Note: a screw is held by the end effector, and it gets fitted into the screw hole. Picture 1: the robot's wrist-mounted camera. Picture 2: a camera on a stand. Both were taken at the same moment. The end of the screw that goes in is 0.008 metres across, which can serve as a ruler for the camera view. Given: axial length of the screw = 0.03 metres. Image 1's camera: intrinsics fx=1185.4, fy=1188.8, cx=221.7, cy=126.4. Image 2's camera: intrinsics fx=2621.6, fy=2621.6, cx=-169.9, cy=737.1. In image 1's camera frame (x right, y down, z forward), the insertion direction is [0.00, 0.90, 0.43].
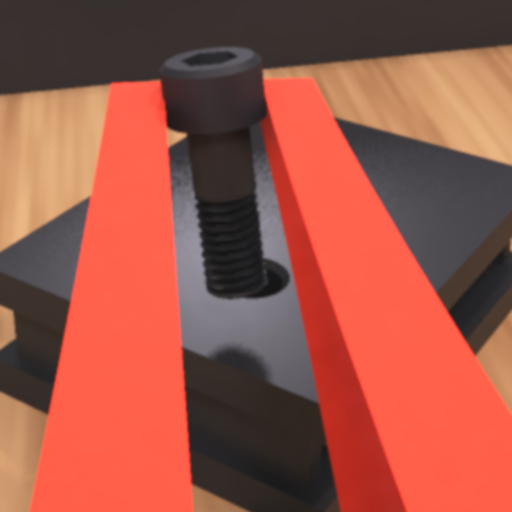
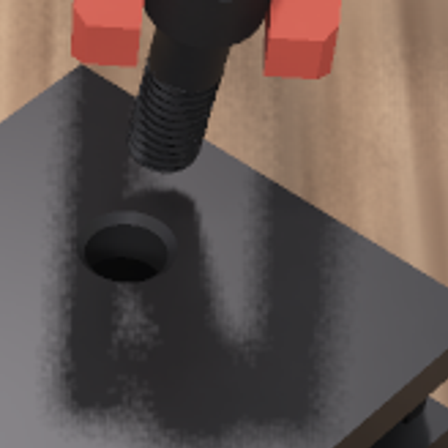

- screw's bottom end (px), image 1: [236, 286]
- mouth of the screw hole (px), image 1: [251, 276]
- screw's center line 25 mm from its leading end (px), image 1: [214, 97]
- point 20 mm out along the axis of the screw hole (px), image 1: [252, 145]
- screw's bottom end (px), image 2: [162, 145]
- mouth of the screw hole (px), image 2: [126, 246]
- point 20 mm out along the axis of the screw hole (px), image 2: [141, 97]
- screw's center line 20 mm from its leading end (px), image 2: [199, 15]
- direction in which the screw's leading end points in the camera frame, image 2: [-0.07, 0.44, 0.90]
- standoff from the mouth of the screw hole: 5 mm
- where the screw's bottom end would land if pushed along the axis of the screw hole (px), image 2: [158, 181]
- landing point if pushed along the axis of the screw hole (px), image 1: [236, 320]
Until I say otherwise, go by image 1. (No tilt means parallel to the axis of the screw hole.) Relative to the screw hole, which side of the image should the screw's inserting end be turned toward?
Left
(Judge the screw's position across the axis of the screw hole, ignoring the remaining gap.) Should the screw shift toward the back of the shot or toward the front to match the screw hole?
Toward the back
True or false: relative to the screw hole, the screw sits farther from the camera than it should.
False
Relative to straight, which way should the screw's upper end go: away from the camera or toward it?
Its upper end should go toward the camera.
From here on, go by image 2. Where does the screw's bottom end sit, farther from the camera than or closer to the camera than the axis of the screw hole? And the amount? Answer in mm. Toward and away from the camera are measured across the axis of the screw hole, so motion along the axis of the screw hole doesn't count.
farther, 10 mm
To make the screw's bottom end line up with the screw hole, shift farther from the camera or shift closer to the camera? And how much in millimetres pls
closer, 10 mm
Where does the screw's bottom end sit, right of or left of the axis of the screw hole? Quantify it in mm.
right, 3 mm
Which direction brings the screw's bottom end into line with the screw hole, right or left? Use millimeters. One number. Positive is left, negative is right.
3
